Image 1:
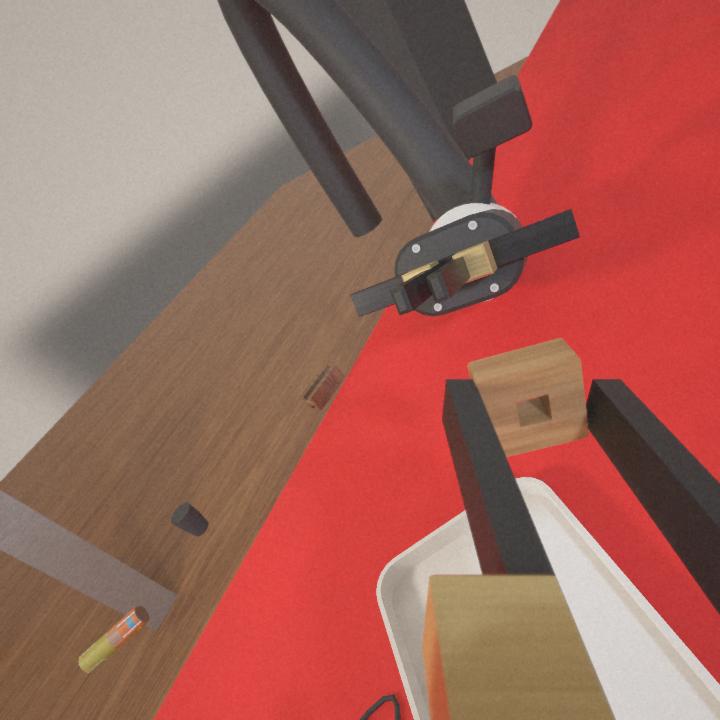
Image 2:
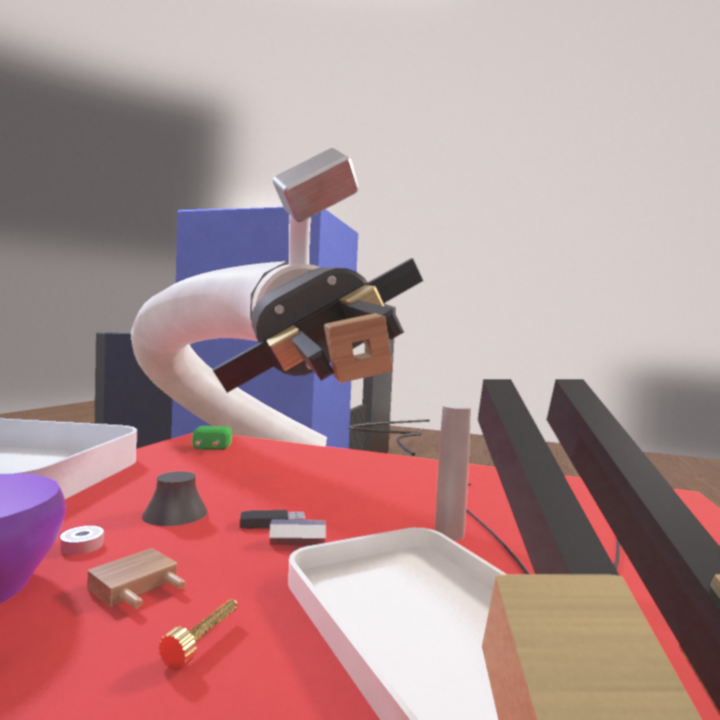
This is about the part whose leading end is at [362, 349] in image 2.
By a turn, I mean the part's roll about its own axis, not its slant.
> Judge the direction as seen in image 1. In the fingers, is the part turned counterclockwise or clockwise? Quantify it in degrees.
counterclockwise, 18°

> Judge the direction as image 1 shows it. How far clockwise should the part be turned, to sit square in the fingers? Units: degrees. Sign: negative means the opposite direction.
+18

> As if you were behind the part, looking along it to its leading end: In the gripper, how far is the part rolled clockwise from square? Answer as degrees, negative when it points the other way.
-18

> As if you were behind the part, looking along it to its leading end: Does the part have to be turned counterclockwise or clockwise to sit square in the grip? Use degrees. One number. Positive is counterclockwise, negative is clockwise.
-18
